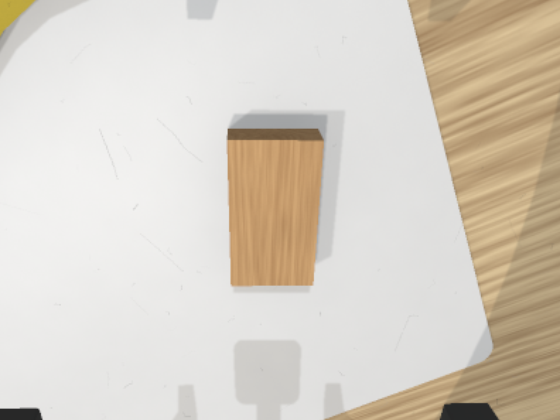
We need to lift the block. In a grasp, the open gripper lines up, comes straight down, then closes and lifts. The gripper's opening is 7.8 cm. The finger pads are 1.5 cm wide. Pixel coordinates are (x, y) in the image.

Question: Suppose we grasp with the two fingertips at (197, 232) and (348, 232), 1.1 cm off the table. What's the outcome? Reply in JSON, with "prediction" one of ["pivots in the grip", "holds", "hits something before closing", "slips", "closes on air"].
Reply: {"prediction": "holds"}
